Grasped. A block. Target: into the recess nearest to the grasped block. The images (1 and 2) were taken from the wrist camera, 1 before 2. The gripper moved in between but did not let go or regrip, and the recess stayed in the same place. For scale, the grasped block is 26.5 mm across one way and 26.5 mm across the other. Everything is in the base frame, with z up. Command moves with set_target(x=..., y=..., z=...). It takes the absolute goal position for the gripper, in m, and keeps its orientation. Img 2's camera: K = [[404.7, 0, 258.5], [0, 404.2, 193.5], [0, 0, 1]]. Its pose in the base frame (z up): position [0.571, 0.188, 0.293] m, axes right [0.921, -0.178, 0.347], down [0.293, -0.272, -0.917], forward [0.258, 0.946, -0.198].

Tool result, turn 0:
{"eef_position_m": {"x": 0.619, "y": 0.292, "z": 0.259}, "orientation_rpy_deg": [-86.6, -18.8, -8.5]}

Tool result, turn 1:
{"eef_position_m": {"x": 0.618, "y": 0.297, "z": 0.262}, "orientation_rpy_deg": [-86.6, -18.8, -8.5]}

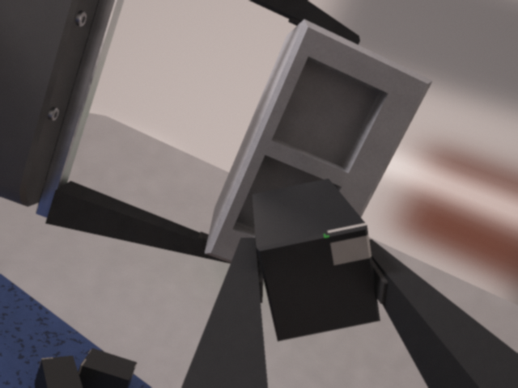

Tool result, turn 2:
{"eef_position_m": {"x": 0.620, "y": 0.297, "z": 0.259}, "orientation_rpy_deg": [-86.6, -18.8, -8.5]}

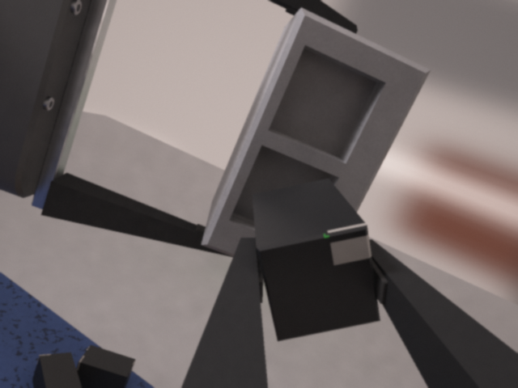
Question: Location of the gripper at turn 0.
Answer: {"x": 0.619, "y": 0.292, "z": 0.259}
